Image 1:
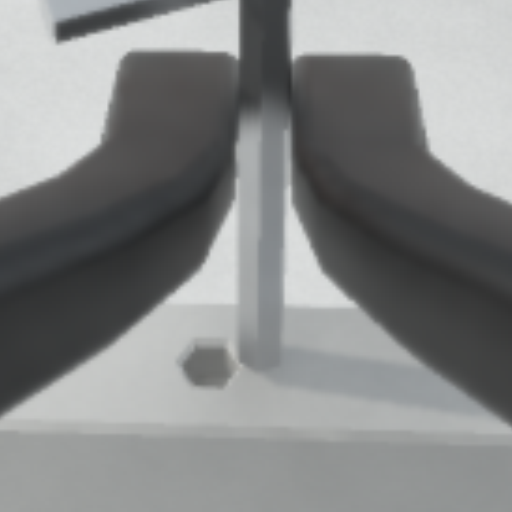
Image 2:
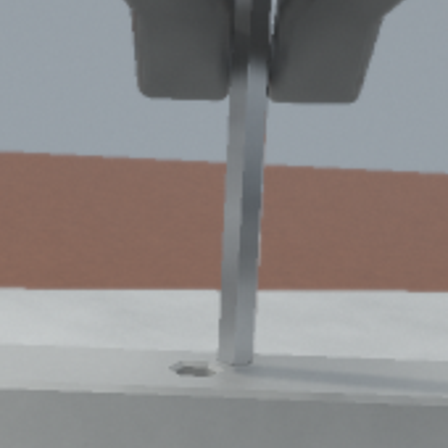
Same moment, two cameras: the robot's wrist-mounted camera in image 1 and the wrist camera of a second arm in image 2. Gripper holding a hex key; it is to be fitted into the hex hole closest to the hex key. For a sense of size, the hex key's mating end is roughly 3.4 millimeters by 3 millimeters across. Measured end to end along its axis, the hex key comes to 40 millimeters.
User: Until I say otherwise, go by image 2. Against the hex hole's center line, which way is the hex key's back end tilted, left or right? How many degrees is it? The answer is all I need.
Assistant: 0.0 deg
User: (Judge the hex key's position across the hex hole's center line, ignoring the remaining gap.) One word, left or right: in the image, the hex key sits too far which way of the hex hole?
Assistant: right
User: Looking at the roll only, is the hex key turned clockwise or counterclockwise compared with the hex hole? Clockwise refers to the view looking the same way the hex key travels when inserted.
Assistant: Counterclockwise
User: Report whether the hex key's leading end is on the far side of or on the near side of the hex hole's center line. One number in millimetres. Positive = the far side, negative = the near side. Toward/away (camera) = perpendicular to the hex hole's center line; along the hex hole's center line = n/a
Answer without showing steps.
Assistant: +0.3
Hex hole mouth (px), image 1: (210, 363)
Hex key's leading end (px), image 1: (259, 355)
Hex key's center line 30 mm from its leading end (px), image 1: (265, 52)
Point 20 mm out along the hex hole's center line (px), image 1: (208, 173)
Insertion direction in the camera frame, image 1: [0.02, 0.71, 0.70]
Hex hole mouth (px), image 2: (195, 368)
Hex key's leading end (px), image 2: (235, 360)
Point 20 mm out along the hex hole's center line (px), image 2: (205, 134)
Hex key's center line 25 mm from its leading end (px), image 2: (250, 63)
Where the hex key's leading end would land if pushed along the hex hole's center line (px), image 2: (235, 369)
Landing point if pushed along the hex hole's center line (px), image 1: (259, 361)
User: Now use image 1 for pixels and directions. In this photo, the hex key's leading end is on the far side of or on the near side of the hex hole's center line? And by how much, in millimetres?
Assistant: Far side, 0.2 mm
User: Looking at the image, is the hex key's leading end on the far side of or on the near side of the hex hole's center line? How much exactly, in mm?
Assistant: Far side, 0.2 mm
